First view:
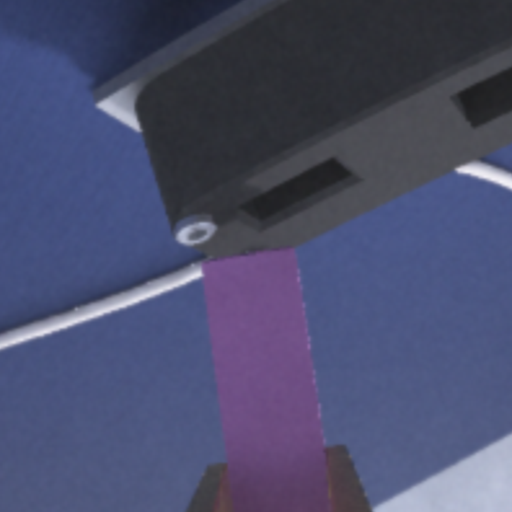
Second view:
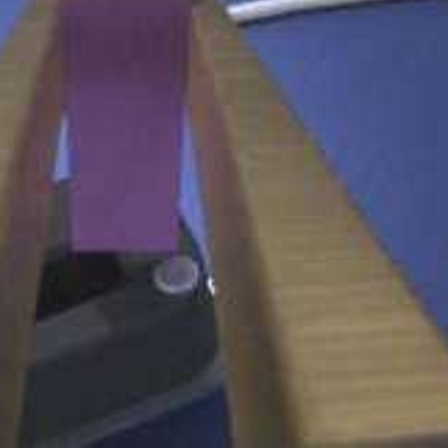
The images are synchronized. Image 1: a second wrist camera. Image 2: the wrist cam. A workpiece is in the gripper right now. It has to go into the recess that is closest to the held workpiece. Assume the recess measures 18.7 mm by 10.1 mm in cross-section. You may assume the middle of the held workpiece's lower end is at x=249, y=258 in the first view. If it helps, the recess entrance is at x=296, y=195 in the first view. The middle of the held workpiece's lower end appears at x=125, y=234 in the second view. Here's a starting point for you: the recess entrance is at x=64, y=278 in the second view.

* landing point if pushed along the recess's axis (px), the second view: x=132, y=256
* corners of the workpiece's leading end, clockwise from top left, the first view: x=205, y=259, x=289, y=246, x=291, y=256, x=210, y=270
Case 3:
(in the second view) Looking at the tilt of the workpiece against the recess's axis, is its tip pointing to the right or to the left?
left
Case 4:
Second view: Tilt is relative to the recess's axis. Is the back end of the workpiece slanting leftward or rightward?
It slants rightward.
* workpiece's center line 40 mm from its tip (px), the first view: x=282, y=492
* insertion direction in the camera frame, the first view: [-0.30, -0.93, 0.21]
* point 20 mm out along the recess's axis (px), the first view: x=333, y=300
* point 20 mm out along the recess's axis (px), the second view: x=35, y=212
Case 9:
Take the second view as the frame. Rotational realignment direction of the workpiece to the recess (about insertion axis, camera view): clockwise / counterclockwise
counterclockwise
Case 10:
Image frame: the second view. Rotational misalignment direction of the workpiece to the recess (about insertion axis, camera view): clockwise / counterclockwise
clockwise
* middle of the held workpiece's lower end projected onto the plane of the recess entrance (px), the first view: x=237, y=223
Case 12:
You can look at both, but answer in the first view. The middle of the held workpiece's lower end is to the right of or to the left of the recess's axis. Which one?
left
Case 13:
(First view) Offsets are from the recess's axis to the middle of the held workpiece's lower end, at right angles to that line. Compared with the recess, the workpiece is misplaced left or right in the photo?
Left
